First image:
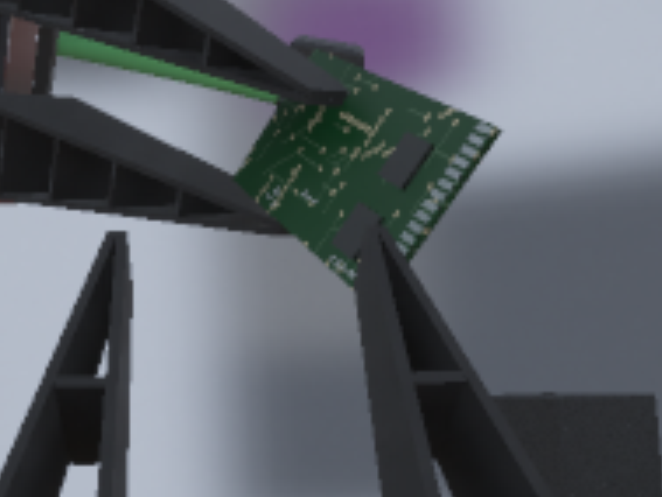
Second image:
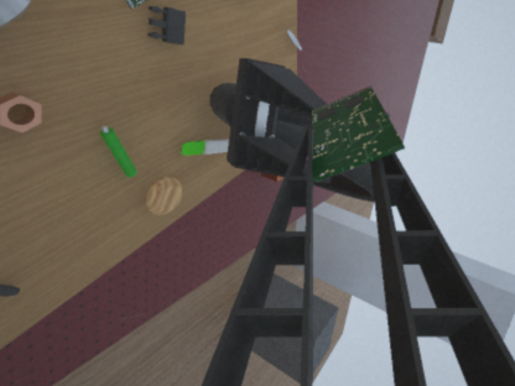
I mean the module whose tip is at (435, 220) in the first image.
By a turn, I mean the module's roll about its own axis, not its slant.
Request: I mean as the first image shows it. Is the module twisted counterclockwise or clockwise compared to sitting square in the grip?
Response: clockwise
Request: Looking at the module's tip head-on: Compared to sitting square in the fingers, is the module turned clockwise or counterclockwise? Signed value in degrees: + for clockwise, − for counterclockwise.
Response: 22
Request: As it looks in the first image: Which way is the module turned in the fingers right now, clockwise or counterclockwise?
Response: clockwise
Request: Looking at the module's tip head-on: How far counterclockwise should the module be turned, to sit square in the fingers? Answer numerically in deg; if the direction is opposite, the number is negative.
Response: 22
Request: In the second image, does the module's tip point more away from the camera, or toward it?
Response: away
